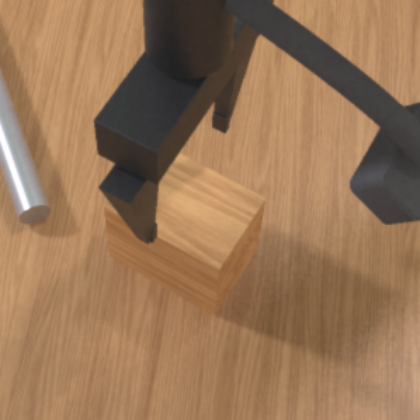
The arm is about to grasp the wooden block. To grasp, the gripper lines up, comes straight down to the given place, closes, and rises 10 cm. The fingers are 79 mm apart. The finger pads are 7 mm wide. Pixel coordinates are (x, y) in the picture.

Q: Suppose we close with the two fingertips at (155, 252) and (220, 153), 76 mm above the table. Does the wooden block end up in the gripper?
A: No
